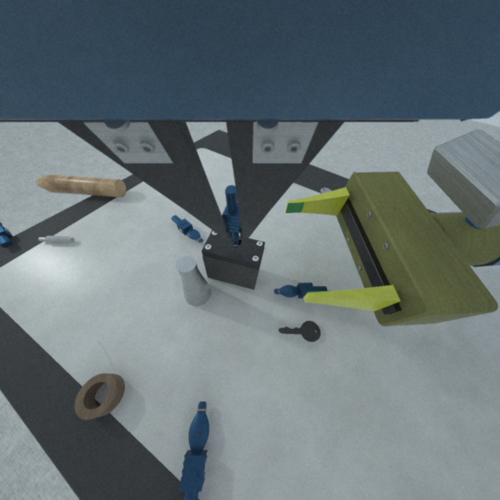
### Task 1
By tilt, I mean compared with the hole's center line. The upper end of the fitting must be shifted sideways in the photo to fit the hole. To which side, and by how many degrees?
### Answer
Right, 4°
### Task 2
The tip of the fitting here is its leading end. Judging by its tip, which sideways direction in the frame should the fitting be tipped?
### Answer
Left
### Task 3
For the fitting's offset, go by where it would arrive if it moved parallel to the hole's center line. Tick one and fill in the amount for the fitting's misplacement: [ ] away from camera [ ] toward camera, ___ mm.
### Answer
Toward camera, 11 mm
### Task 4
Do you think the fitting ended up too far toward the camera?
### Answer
Yes
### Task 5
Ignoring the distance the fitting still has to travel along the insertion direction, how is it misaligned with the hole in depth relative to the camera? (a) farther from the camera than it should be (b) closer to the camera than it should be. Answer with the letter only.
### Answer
b
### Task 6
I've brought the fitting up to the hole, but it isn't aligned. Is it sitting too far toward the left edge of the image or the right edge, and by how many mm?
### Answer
The left edge, 3 mm
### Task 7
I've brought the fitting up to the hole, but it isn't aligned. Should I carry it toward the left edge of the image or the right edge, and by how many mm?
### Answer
The right edge, 3 mm
